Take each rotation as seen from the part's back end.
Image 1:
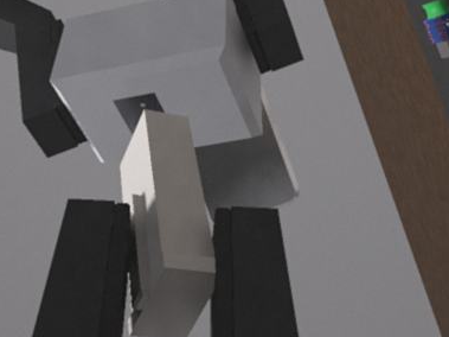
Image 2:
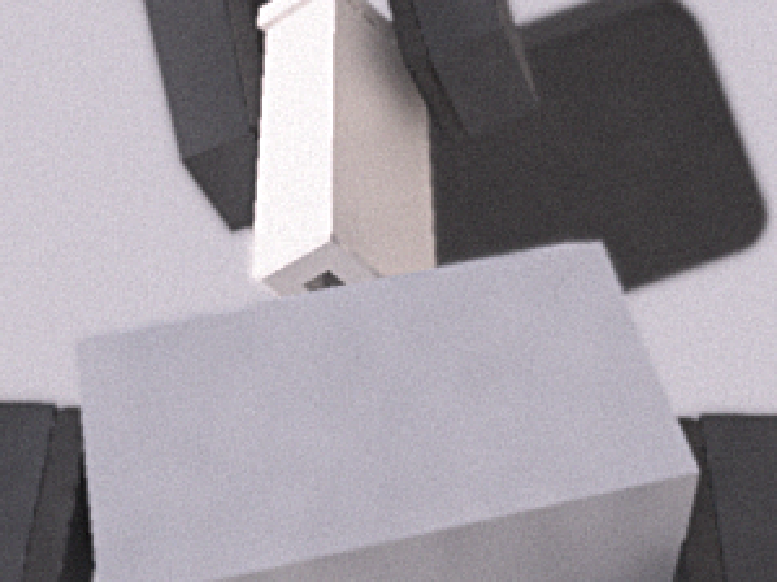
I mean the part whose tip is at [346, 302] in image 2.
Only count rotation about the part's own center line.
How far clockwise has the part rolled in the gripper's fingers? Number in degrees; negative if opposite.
+18
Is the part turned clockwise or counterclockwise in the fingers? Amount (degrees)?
clockwise, 18°
